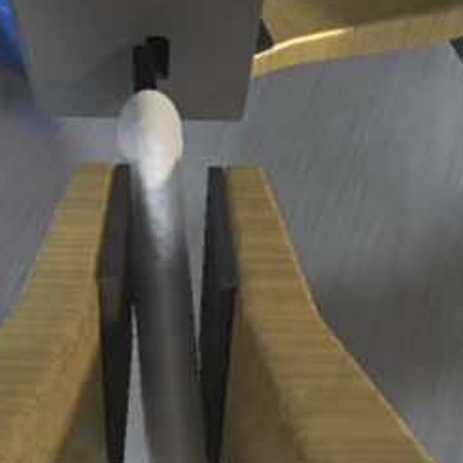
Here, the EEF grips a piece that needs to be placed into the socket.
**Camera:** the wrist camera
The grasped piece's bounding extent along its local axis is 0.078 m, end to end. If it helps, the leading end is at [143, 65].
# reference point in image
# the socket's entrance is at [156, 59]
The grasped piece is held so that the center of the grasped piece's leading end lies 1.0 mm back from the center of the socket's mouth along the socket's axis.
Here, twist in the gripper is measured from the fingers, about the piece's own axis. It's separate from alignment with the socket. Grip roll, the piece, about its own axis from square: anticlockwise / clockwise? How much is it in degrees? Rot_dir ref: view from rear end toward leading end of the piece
0°

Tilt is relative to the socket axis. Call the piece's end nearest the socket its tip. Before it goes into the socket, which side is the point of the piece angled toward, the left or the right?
It's angled toward the left.

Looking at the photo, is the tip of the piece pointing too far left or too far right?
It's pointing too far left.
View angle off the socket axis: 50°
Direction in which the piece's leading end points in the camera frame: [-0.09, -0.94, 0.33]
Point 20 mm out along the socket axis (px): [153, 197]
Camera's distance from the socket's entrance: 9.6 cm
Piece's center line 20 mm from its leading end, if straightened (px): [138, 204]
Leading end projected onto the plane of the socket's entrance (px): [143, 59]
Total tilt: 6°
